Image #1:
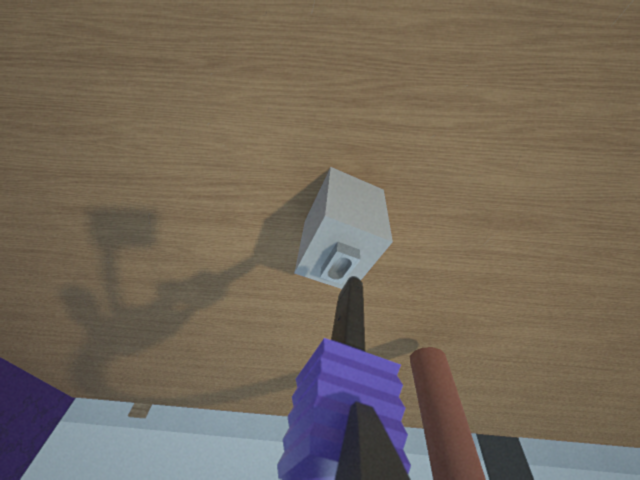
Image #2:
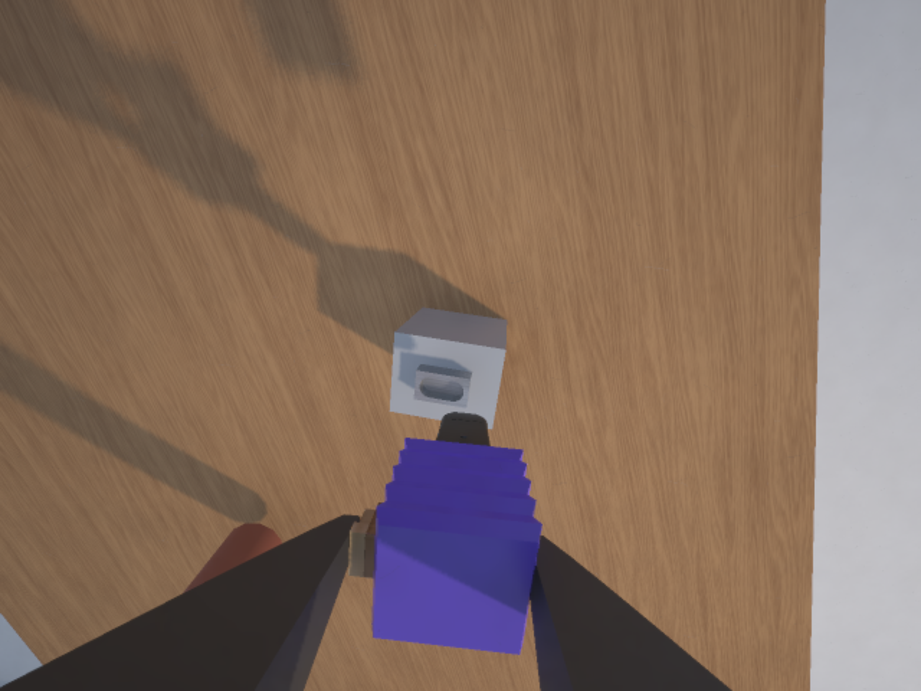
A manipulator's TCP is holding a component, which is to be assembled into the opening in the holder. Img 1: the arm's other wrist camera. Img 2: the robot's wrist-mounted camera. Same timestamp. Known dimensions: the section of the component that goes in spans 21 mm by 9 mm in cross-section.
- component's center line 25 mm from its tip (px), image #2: (462, 446)

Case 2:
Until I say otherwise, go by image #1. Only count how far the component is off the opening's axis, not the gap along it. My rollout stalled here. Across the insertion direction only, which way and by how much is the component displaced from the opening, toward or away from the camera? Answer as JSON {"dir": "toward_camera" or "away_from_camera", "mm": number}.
{"dir": "toward_camera", "mm": 13.9}

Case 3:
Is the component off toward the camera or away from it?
toward
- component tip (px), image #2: (464, 419)
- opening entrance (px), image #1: (339, 268)
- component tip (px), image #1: (350, 285)

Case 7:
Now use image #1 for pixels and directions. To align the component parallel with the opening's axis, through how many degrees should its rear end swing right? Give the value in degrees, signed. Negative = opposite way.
3

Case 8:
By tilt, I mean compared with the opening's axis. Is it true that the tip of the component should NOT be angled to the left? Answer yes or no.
no
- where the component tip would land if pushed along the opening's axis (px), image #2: (470, 395)
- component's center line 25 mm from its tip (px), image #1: (348, 319)
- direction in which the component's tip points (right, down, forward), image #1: [0.13, -0.59, 0.79]

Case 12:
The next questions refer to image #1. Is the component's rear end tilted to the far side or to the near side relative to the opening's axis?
near side

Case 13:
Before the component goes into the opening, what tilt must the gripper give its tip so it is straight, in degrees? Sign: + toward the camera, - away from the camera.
+6°
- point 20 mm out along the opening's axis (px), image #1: (338, 292)
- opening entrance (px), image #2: (441, 389)
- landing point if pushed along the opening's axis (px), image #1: (350, 254)
